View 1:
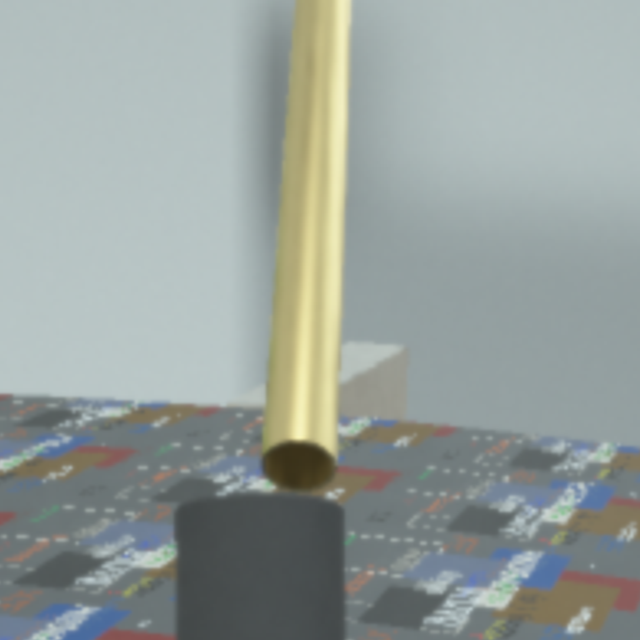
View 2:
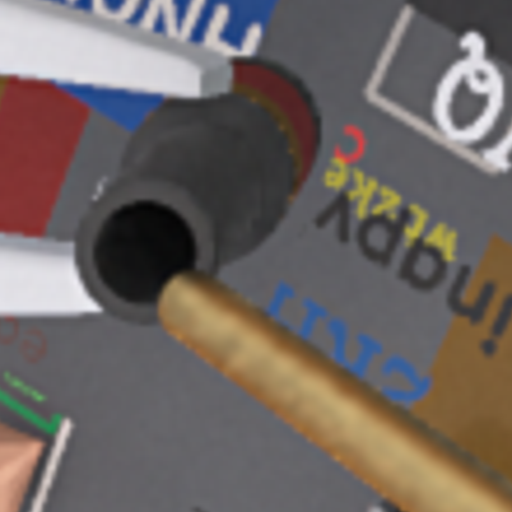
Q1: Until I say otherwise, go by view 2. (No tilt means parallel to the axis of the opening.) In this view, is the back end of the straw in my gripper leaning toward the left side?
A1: No

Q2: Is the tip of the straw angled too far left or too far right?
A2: Too far left

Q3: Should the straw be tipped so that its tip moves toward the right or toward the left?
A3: Its tip should move toward the right.

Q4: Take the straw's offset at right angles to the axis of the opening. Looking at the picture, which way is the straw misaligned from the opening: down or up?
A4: Down

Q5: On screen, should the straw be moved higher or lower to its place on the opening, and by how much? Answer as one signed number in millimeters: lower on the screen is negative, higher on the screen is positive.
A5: +4.1 mm

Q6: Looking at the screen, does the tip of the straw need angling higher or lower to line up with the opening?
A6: Lower

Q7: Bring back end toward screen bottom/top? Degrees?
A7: Toward screen top, 10°

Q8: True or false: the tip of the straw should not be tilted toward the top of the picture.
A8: True

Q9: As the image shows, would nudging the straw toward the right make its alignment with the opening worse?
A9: Yes

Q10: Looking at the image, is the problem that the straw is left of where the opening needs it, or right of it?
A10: It's right of it.

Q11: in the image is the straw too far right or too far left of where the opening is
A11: too far right
